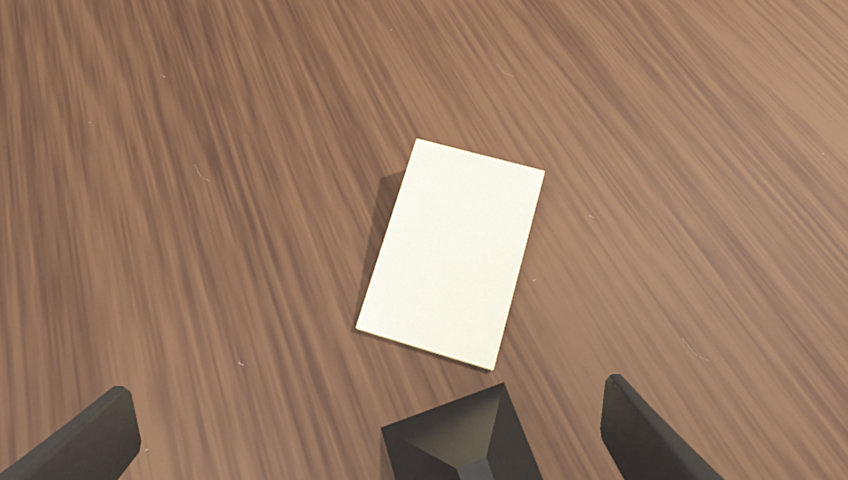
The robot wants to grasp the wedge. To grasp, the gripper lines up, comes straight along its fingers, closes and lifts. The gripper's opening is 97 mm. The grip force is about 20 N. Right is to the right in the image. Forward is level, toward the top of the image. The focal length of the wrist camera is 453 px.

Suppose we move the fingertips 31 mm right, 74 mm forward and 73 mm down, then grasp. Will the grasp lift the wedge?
No.
